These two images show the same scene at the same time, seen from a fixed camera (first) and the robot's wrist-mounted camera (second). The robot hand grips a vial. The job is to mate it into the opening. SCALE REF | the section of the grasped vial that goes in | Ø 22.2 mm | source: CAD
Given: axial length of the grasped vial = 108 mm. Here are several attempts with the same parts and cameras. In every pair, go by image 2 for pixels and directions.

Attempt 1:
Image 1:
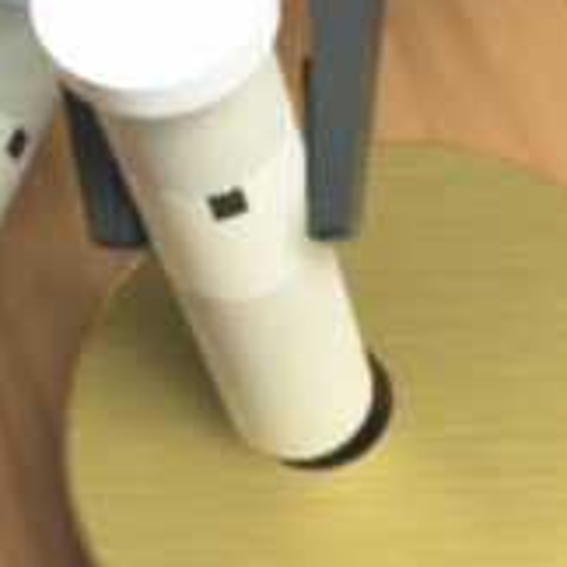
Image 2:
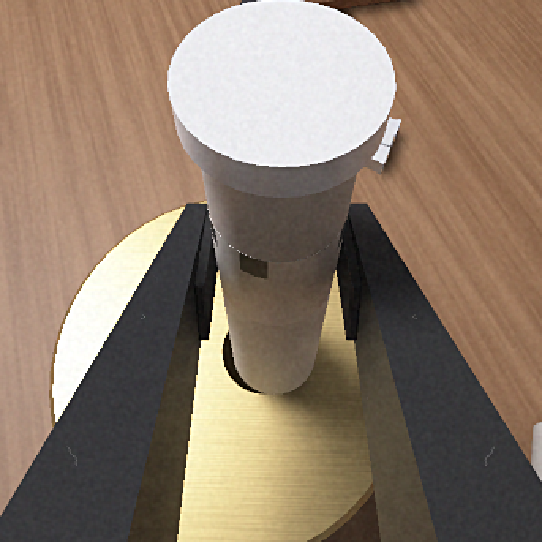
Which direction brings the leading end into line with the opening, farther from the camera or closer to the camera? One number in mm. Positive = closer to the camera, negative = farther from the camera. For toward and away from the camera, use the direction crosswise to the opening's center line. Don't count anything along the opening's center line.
-0.9
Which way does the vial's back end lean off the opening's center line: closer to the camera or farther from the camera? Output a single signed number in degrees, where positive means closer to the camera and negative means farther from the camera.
0
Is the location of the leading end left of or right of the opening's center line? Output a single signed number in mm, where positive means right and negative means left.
2.8
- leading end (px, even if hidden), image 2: (274, 352)

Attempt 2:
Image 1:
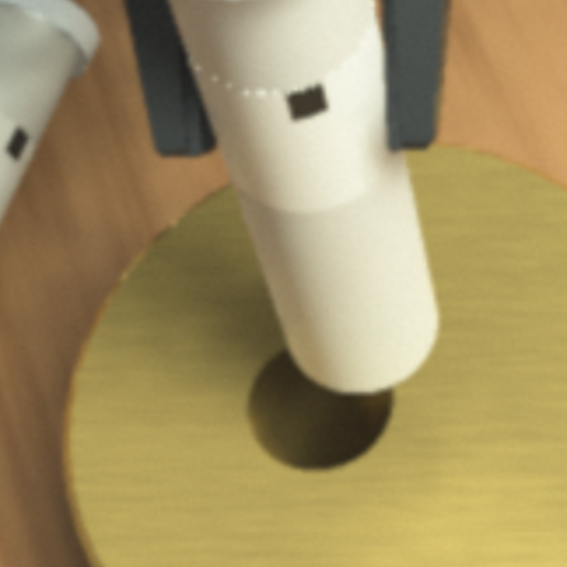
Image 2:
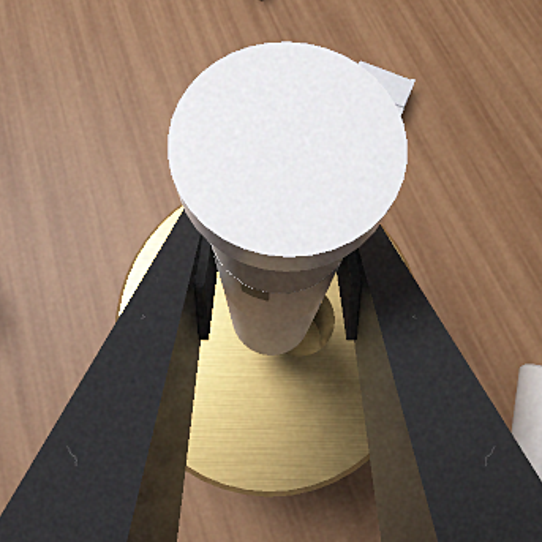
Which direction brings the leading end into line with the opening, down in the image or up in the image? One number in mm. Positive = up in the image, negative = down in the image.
2.4
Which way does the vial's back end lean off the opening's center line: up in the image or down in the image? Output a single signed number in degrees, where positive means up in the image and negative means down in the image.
0
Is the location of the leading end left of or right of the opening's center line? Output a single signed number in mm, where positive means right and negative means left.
-9.1
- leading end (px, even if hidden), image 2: (271, 314)
